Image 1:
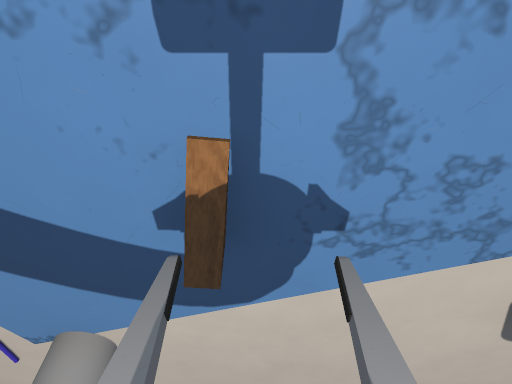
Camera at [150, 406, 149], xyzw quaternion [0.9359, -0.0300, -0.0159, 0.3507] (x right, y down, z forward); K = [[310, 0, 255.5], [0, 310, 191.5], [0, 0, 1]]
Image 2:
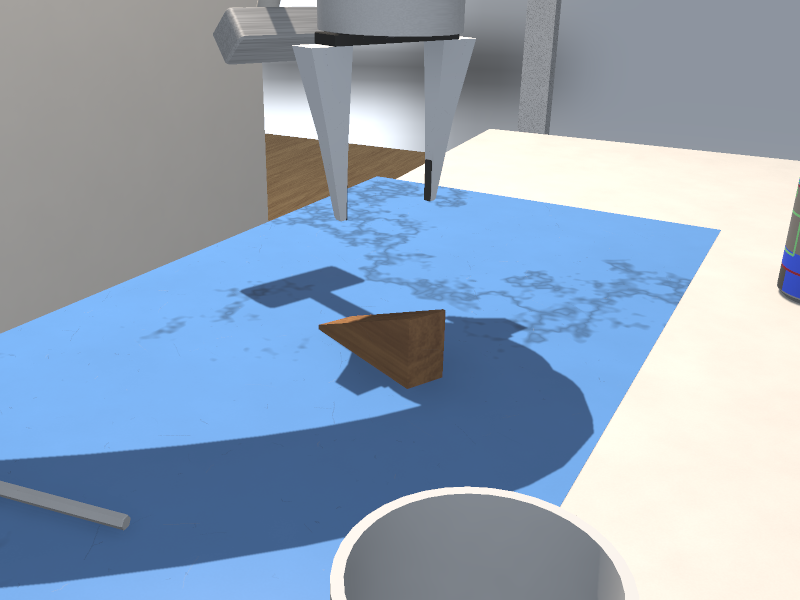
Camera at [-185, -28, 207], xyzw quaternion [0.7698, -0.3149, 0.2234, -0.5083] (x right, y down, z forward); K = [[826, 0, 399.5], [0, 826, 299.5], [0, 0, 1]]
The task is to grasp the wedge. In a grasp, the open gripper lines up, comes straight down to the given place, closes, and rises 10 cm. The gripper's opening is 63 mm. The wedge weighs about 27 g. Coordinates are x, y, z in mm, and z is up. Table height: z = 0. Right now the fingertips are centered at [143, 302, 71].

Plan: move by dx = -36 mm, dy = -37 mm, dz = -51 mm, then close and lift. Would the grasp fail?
No

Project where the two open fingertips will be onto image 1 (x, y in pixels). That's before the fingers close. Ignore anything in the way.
[153, 229] and [254, 230]
